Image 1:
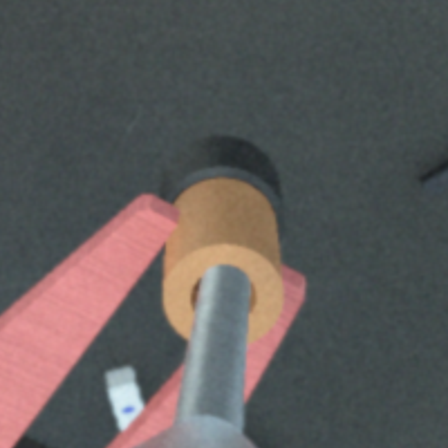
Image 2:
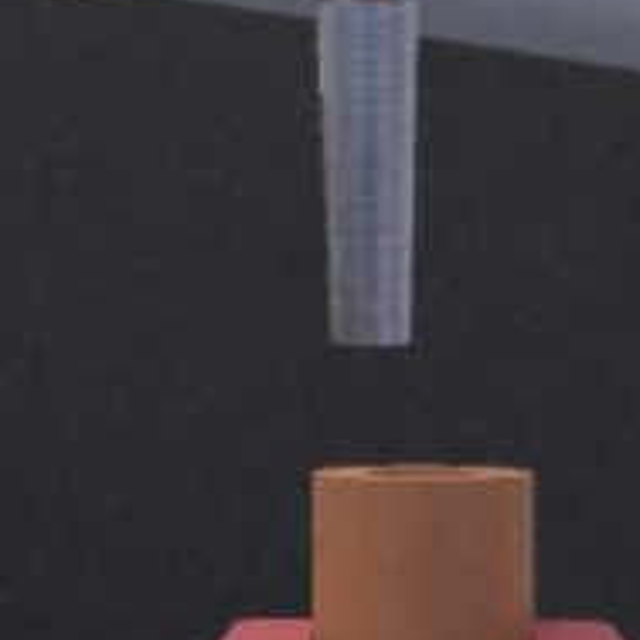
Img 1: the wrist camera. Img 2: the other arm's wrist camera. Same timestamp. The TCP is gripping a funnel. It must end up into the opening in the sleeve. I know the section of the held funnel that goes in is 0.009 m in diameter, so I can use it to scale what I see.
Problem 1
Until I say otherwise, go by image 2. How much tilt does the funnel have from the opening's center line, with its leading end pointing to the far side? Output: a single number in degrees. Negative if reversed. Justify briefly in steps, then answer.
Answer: If it were straight, the funnel would be seen about 91° from end-on
It's seen about 81° from end-on
Its tail end leans 91 - 81 = 10° to the near side, so its leading end points to the far side
=> +10

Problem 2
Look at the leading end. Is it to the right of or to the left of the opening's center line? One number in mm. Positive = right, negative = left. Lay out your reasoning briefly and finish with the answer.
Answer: Leading end at (371, 339), opening at (422, 472)
Gap along the axis ≈ 11.6 mm
Pushed straight in, it lands at (371, 466)
Its miss has a component of 51.6 px left
Scale that way ≈ 11.28 px/mm
Offset = 51.6 / 11.28 = 4.6 mm
=> -4.6

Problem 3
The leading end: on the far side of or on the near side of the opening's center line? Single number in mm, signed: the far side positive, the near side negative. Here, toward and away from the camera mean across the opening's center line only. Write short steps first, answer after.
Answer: Image 2: leading end at (371, 339), opening at (422, 472)
Image 1: leading end at (225, 284), opening at (223, 298)
Let g be the gap along the axis, d the offset away from image 2's camera, and s the offset to the right in image 2
s ≈ -4.6 mm
In image 2 it looks 12.1 mm out along the axis: 1.0 g + 0.06 d = 12.1
In image 1 it looks -2.0 mm out along the axis: 0.52 g - 0.73 d + 0.45 s = -2.0
Solving: g = 11.6 mm, d = 8.2 mm
=> +8.2

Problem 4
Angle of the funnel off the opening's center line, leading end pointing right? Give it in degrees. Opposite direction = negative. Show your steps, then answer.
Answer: Leading end at (371, 339)
30 mm back along its center line: (367, 11)
If it were straight, that would be at (371, 18)
The difference has a component of 4.0 px left
At about 10.91 px/mm, that's 4.0 / 10.91 = 0.4 mm
Its tail end leans asin(0.4 / 30) = 1° that way, so its leading end points right
=> +1
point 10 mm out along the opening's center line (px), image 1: (224, 333)
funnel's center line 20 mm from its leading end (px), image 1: (213, 381)
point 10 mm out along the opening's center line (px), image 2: (422, 357)
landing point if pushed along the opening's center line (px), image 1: (224, 245)
